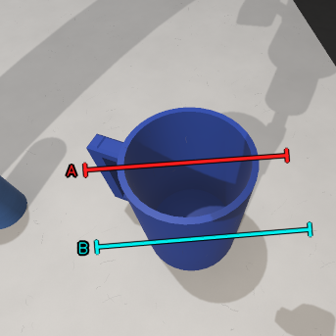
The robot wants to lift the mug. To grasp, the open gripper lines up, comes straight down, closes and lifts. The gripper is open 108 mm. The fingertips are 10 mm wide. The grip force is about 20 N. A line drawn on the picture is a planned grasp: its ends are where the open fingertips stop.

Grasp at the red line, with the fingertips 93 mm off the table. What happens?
It's held firmly, and lifts cleanly.
